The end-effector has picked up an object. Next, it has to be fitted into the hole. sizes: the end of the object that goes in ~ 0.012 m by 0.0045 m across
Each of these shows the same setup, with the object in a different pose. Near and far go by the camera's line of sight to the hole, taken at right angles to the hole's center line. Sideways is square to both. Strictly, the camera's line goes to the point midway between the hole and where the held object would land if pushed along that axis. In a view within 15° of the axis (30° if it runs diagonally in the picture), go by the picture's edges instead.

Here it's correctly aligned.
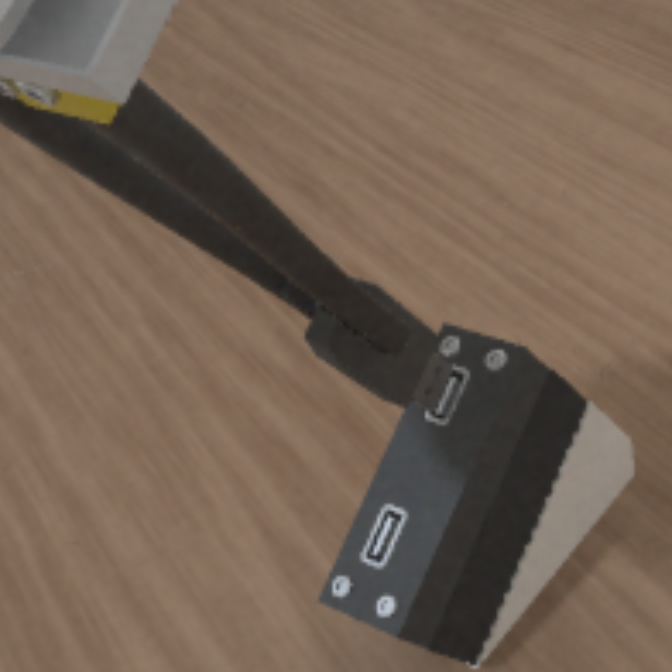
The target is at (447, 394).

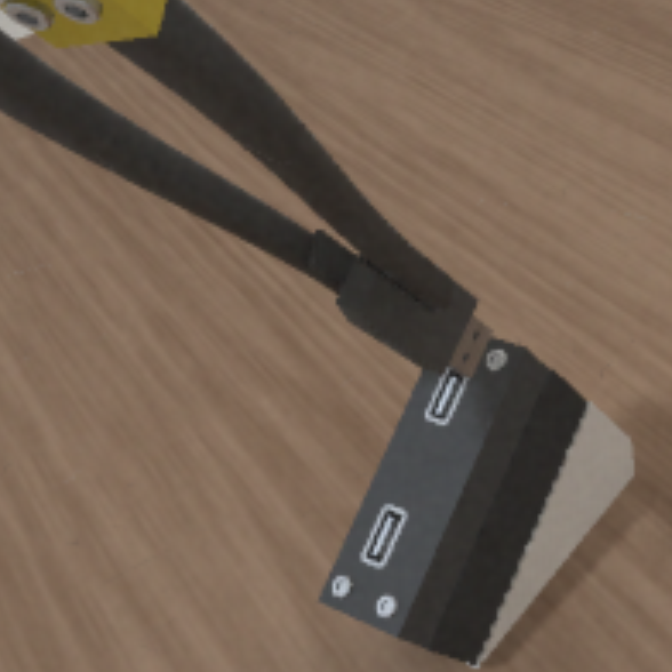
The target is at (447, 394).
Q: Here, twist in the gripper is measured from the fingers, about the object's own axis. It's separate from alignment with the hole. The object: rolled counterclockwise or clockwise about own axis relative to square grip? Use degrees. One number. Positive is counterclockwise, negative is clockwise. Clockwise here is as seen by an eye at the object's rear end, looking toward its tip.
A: -17.1
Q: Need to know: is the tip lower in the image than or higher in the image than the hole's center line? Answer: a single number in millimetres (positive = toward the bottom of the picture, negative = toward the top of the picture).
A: -11.7
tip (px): (475, 352)
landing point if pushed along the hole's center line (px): (504, 377)
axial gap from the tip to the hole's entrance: 15.3 mm

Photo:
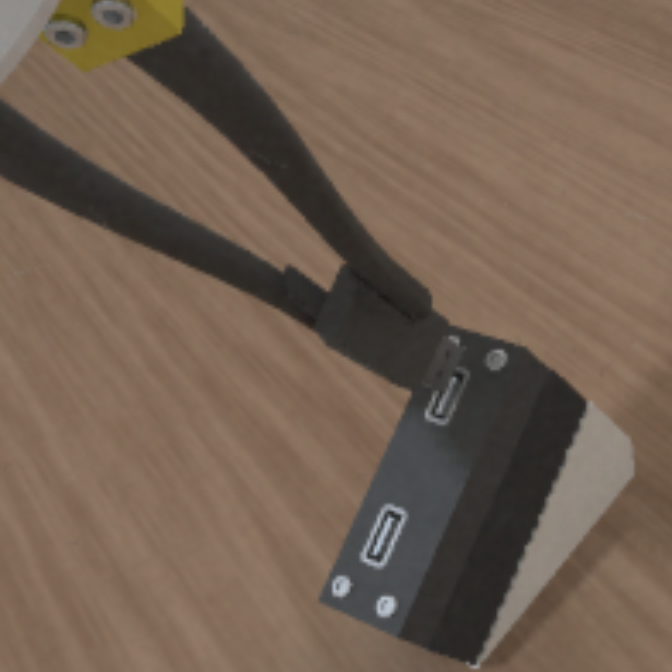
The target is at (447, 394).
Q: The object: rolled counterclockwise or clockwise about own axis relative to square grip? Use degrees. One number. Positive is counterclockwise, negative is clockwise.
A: -31.8
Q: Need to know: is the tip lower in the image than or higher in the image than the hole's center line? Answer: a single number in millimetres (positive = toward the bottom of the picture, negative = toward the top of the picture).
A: -4.9
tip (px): (447, 369)
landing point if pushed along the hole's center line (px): (454, 374)
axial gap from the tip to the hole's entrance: 3.4 mm

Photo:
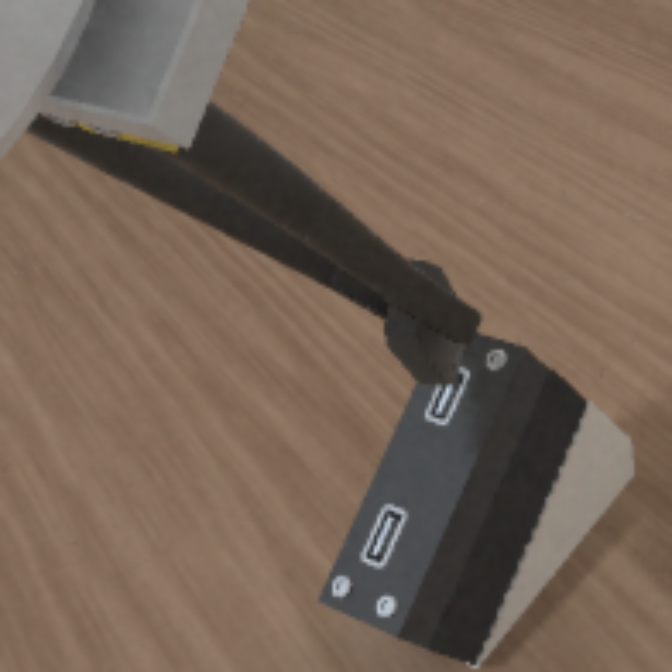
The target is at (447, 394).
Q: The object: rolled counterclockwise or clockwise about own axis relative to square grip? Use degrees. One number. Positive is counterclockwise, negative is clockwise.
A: +12.1
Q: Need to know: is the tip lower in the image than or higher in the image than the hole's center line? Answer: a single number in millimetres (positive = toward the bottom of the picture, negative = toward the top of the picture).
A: -7.0
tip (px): (451, 360)
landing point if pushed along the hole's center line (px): (474, 378)
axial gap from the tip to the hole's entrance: 11.4 mm

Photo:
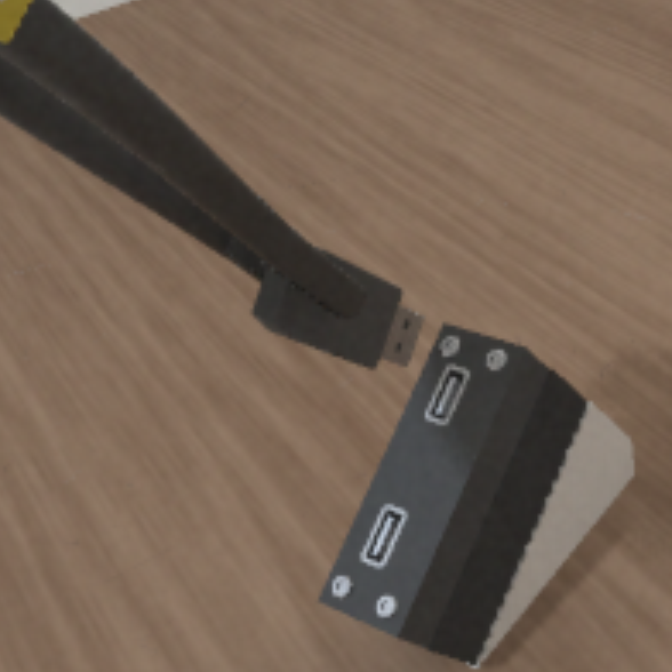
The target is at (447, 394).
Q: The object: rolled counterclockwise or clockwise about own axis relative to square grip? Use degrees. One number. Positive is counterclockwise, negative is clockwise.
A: 0.0
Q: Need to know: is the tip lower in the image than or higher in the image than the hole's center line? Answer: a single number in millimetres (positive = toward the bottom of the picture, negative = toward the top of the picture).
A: -4.8
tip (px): (409, 340)
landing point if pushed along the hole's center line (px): (455, 375)
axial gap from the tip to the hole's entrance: 22.0 mm

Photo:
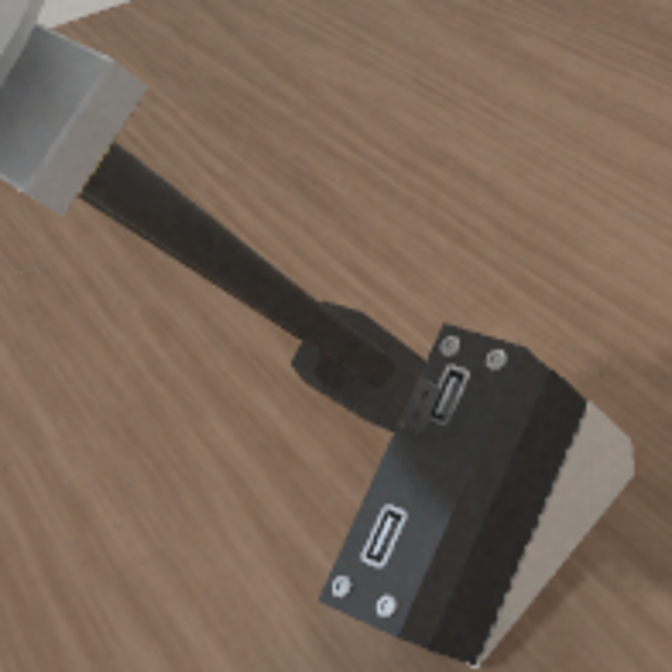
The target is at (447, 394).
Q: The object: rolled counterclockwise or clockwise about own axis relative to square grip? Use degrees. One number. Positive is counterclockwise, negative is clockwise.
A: +9.6
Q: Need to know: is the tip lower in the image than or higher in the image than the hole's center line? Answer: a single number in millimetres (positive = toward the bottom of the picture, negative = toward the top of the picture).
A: +6.2
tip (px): (424, 410)
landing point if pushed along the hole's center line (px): (427, 412)
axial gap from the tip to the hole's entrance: 1.6 mm

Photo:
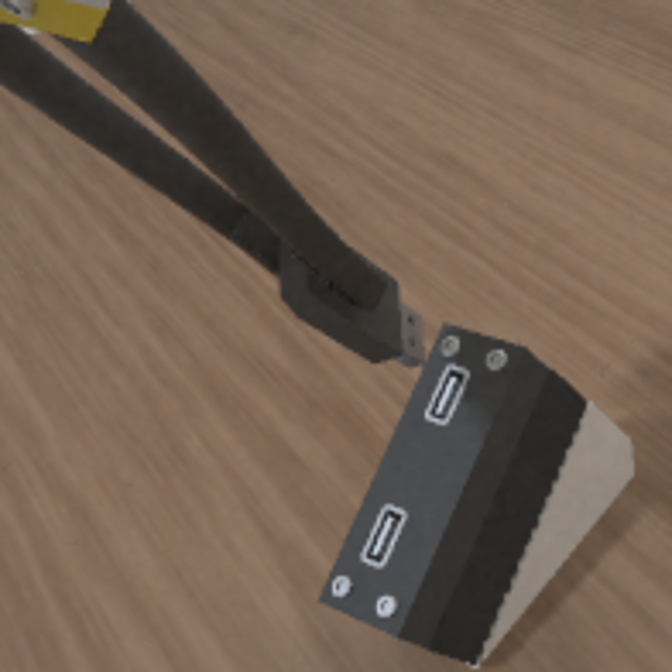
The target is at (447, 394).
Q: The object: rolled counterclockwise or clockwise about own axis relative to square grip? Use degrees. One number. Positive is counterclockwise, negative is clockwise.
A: +30.7
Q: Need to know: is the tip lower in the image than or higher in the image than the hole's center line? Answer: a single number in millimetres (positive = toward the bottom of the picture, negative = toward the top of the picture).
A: -5.2
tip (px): (415, 342)
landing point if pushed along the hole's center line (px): (456, 374)
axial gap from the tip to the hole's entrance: 19.5 mm

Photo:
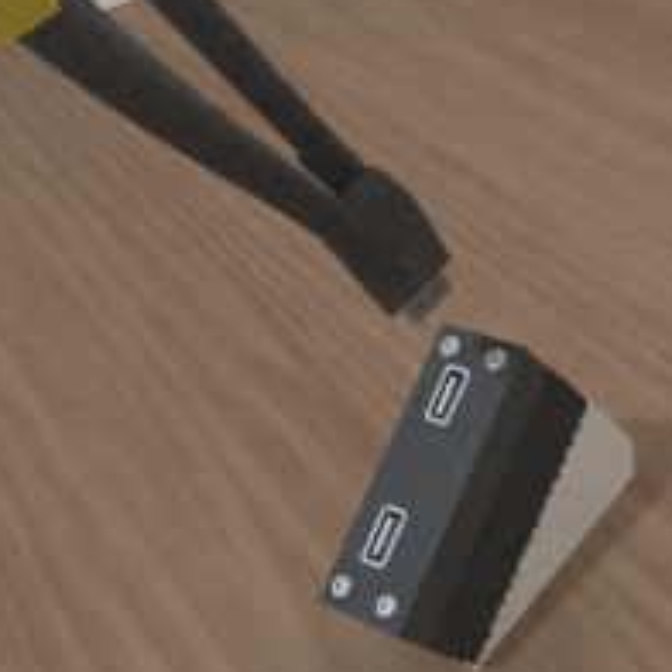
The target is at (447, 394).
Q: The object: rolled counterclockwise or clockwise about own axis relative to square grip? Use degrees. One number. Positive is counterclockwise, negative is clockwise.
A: +25.9
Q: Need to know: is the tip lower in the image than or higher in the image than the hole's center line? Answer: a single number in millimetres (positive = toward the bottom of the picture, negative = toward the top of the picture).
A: -14.2
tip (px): (429, 301)
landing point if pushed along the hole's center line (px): (476, 342)
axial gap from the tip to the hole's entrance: 23.4 mm
